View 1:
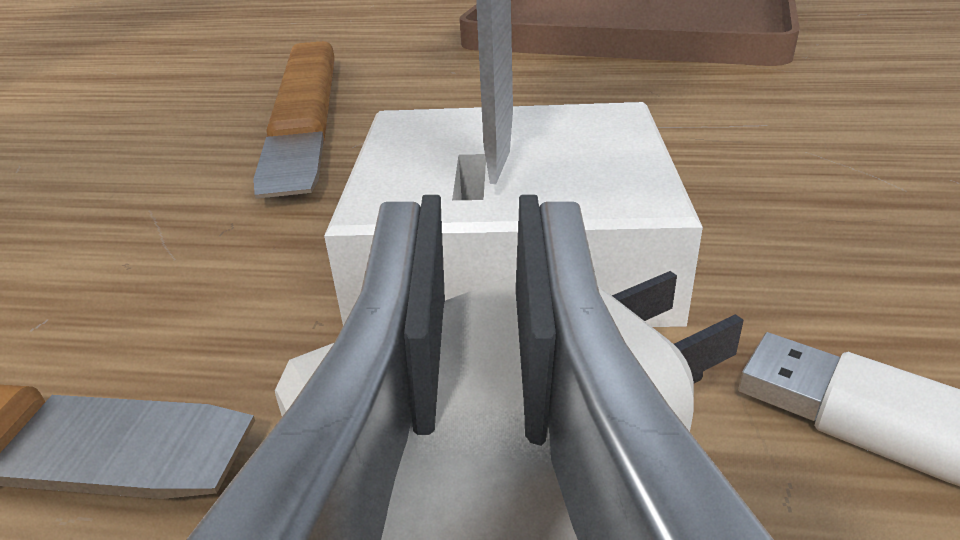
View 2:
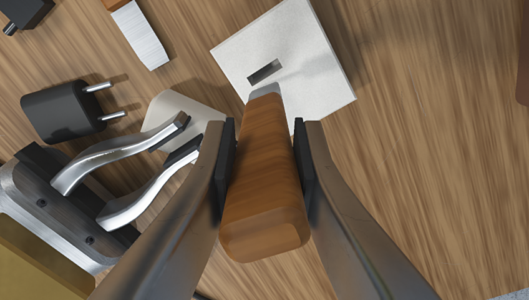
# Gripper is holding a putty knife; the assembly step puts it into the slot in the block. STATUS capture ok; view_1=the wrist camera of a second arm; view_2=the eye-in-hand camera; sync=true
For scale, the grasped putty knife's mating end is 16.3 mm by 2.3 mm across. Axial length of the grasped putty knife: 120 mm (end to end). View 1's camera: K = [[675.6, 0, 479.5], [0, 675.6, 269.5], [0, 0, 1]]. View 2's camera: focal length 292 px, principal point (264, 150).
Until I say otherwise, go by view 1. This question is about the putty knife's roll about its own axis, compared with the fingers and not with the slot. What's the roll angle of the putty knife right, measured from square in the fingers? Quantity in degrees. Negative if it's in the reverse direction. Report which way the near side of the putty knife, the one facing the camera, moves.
+21
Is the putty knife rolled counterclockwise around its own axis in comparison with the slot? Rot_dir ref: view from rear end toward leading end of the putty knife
No
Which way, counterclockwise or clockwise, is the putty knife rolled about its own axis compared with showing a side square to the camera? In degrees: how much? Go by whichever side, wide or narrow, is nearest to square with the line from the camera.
12° clockwise
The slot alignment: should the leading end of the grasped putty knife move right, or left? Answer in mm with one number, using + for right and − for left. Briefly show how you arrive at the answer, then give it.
Leading end at (500, 167), slot at (470, 175)
Gap along the axis ≈ 3.5 mm
Pushed straight in, it lands at (500, 183)
Its miss has a component of 30.2 px right
Scale that way ≈ 5.17 px/mm
Offset = 30.2 / 5.17 = 5.8 mm
So: -5.8
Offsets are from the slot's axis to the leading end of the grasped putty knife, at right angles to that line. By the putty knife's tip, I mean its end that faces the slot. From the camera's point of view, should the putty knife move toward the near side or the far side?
Toward the far side.
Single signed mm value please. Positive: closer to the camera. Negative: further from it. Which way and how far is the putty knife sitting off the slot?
4.0
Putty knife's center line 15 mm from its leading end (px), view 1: (497, 89)
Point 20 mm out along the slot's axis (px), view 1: (463, 75)
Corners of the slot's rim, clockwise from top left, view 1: (458, 154), (486, 153), (483, 199), (451, 200)
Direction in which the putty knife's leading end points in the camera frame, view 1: [0.05, 0.82, 0.57]
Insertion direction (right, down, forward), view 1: [0.05, 0.82, 0.57]
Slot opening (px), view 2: (264, 72)
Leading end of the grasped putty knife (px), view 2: (264, 87)
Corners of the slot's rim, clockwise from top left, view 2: (246, 77), (277, 58), (282, 67), (252, 86)
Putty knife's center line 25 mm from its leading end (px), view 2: (264, 99)
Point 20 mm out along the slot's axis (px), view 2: (264, 80)
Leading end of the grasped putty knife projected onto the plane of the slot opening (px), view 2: (264, 85)
